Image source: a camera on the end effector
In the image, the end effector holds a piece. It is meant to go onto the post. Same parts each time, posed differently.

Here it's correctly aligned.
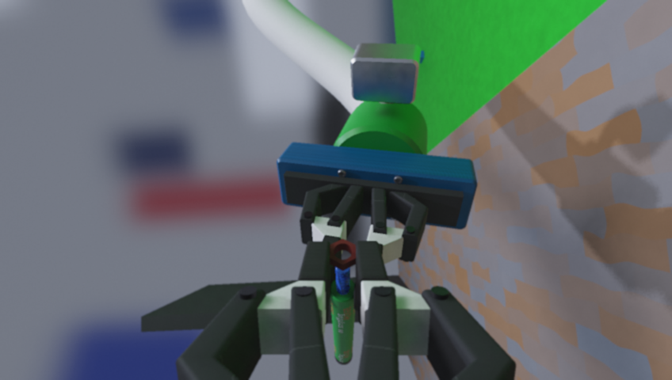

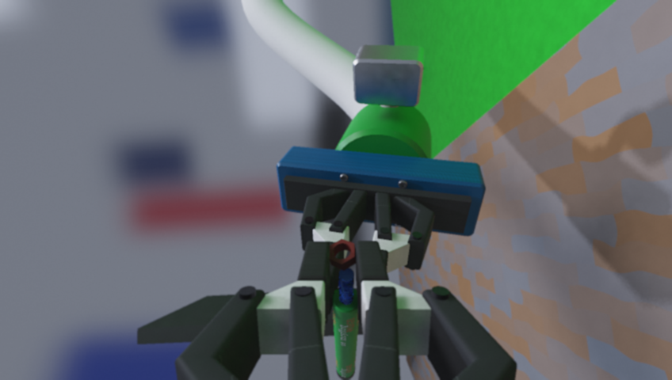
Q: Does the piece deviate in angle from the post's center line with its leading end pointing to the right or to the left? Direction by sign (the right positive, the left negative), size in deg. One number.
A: 9
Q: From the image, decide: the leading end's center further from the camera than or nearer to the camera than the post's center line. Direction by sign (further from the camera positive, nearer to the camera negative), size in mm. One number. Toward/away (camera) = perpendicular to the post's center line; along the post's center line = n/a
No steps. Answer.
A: 6
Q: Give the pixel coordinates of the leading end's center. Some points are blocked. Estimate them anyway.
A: [343, 258]
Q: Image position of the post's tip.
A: [346, 273]
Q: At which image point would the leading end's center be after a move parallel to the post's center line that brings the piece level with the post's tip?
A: [343, 259]

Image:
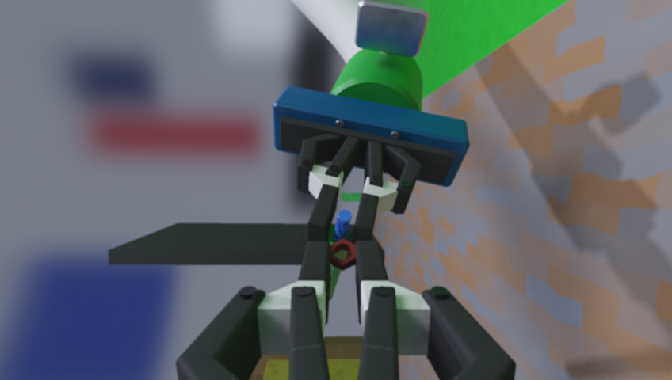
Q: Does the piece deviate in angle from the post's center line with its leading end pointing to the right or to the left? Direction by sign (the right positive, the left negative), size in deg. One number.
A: 9
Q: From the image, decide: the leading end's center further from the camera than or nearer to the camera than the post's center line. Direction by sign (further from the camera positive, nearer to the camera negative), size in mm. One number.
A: -19
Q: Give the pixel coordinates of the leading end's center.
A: [342, 258]
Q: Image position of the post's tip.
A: [344, 215]
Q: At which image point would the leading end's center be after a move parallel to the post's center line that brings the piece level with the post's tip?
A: [342, 259]

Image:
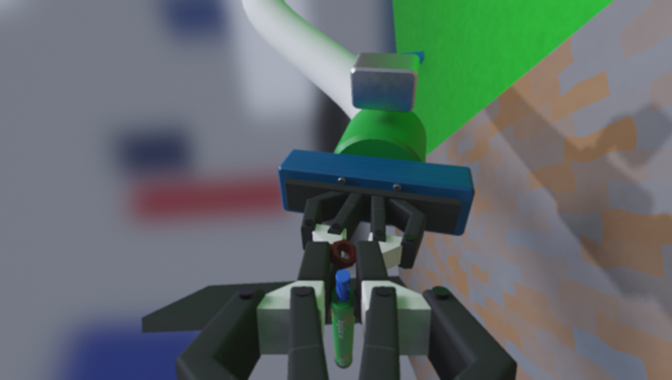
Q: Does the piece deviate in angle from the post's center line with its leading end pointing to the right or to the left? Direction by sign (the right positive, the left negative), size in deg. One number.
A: -22
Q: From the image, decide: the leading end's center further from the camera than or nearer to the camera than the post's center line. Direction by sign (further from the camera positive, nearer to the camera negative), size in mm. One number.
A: 1
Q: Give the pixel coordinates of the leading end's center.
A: [340, 258]
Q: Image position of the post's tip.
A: [343, 275]
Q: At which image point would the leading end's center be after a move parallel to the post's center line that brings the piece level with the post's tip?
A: [340, 273]
